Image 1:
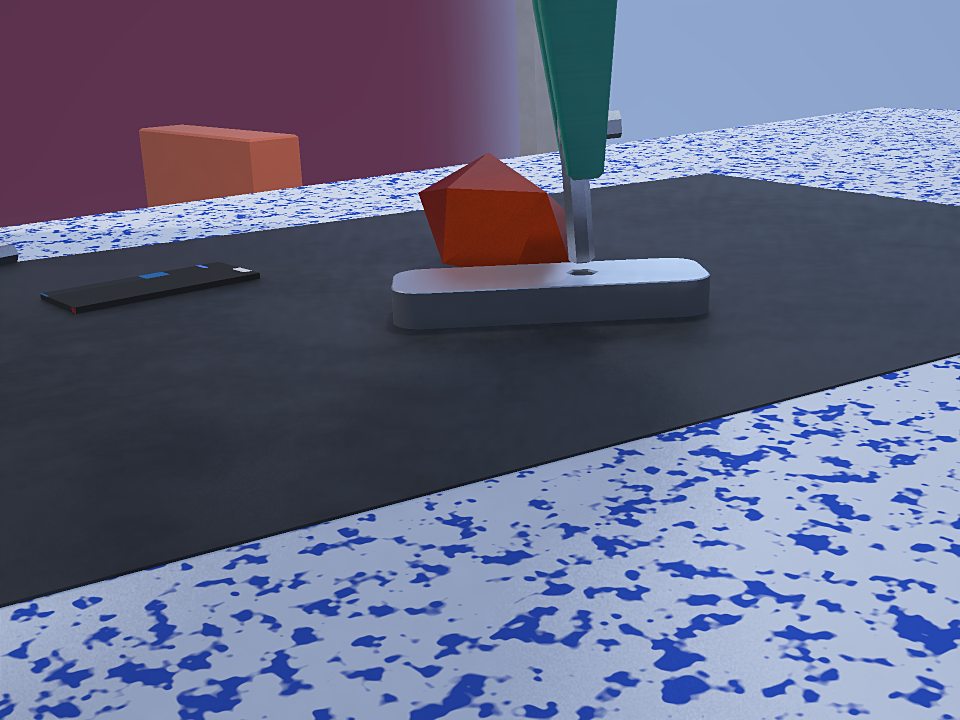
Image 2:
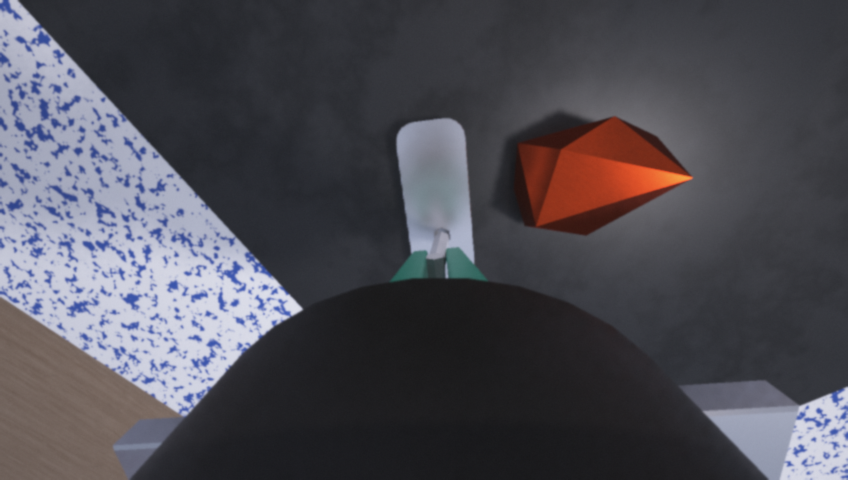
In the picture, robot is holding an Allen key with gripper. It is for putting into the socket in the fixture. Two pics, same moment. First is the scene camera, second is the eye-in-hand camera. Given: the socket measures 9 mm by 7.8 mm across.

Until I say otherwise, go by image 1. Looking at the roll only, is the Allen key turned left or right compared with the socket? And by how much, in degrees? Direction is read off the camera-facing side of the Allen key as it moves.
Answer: 0 deg
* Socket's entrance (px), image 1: [582, 272]
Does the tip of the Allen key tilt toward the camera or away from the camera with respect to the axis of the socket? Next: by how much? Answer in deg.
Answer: Away, 5 deg
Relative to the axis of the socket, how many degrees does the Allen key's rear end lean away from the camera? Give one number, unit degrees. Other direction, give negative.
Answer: -5
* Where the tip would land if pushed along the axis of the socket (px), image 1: [582, 272]
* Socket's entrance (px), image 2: [442, 236]
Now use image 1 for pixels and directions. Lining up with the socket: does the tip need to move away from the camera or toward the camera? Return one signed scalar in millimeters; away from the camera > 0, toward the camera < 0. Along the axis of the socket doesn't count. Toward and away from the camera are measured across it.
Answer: 0.0
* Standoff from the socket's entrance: 3.7 mm
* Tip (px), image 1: [581, 260]
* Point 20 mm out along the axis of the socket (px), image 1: [581, 208]
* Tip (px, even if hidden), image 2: [442, 238]
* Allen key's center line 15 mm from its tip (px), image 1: [578, 213]
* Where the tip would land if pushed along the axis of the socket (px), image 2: [442, 236]
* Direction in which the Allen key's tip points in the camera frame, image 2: [0.12, -0.28, 0.95]
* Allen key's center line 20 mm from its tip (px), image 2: [439, 250]
